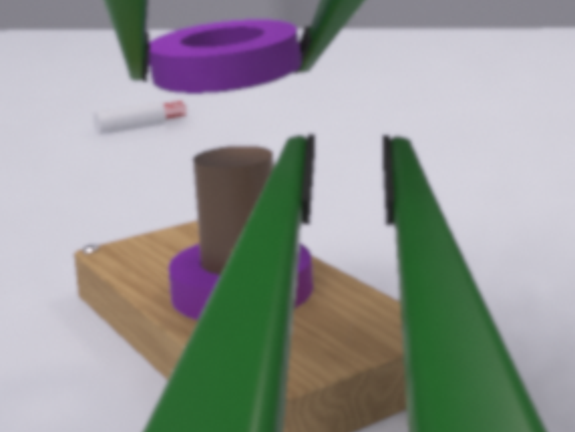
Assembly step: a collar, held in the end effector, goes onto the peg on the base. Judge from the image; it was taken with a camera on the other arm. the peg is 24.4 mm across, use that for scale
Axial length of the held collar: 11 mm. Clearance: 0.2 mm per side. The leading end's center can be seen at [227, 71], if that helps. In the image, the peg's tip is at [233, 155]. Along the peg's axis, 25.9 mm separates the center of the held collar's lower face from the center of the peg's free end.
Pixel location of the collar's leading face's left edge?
[152, 81]
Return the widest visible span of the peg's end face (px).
81
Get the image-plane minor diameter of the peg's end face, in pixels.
22
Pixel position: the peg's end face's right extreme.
[273, 152]
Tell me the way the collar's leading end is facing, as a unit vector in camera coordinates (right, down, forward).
[0.09, 0.95, 0.29]
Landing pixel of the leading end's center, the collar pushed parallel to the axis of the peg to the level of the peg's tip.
[233, 156]
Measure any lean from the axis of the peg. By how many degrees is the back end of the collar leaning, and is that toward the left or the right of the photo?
3.4°, toward the left.
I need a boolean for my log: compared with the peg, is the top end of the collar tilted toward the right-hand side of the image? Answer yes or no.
no
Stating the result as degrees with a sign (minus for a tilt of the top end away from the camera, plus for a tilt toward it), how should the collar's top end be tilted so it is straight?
-4.3°
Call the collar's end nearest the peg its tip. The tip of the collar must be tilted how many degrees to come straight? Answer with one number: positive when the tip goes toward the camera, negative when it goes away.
+4.3°
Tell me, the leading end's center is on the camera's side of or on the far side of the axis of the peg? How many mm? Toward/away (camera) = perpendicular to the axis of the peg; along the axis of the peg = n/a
Can't tell exactly from this view: somewhere between 6.0 mm to the camera's side and 4.0 mm to the far side. I'd look again from closer, or from another side.
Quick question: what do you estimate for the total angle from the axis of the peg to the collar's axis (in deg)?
5.5
